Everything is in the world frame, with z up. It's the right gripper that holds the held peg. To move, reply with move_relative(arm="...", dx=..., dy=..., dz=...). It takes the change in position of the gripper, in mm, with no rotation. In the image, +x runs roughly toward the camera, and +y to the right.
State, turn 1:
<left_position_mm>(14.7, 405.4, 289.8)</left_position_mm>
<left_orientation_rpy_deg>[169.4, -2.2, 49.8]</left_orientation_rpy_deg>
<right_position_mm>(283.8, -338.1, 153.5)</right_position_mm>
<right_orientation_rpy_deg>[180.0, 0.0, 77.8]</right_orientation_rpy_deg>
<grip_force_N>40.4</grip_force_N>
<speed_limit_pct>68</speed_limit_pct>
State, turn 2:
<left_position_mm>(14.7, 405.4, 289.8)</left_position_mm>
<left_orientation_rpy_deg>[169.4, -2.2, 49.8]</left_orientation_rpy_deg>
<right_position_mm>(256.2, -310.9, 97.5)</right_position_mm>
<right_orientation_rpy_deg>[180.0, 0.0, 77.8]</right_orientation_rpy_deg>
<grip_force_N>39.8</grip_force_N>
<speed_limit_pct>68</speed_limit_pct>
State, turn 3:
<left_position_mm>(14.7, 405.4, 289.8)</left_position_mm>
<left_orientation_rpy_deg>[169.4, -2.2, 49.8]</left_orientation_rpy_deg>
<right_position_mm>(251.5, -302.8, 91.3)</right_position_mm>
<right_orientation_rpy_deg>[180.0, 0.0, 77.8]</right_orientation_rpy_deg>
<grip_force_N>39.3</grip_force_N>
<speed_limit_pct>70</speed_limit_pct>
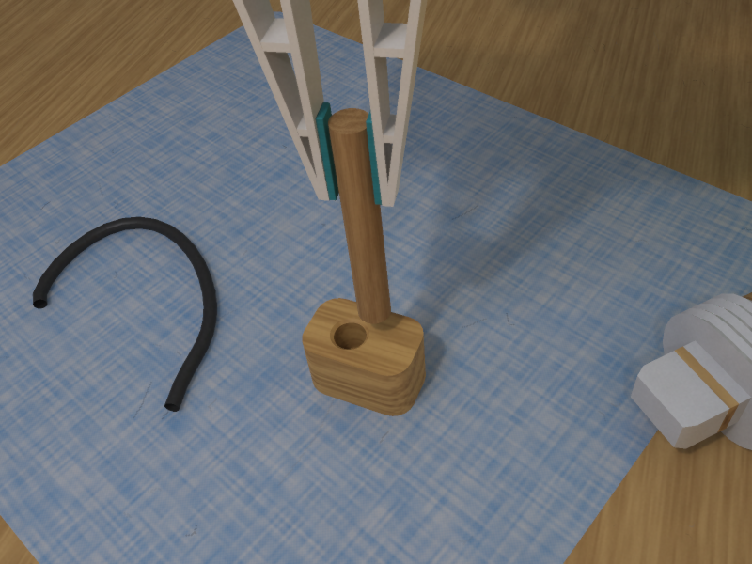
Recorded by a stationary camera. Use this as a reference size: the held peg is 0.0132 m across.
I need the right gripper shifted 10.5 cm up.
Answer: move_relative(arm="right", dx=0.0, dy=0.0, dz=105.0)
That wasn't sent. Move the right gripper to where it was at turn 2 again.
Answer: move_relative(arm="right", dx=4.7, dy=-8.1, dz=6.2)
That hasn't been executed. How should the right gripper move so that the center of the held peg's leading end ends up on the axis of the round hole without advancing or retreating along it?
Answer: move_relative(arm="right", dx=2.1, dy=-11.1, dz=0.0)
